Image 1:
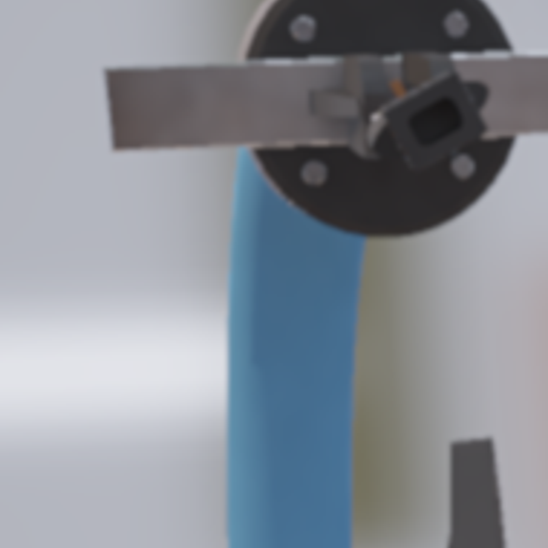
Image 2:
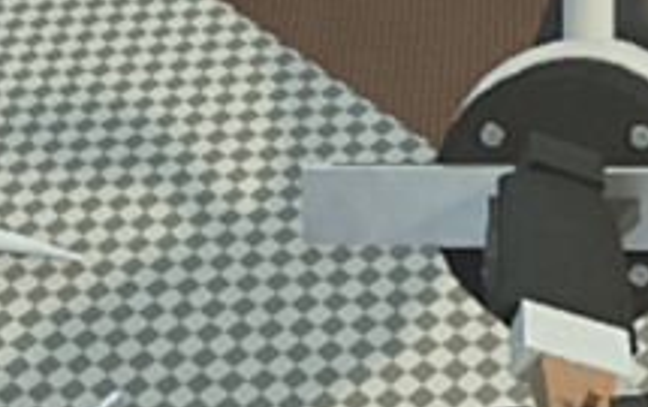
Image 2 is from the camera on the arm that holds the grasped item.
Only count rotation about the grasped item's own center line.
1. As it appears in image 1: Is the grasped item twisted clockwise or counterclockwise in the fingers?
Counterclockwise
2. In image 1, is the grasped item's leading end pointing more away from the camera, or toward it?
Toward
